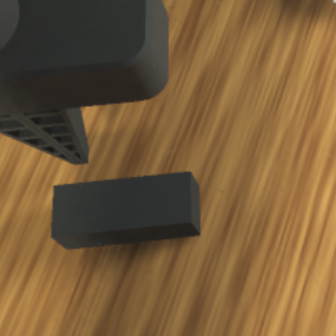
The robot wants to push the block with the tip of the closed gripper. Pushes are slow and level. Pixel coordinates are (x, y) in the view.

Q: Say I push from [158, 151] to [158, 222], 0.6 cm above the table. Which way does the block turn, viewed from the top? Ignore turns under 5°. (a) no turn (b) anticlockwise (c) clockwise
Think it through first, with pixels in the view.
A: In the view, it goes mostly down.
The center of mass is at [128, 210]. Projected to the push's height, it's at [131, 214].
The push's line passes right of the center of mass.
Pushing down, right of the center of mass, turns it clockwise.
Answer: c
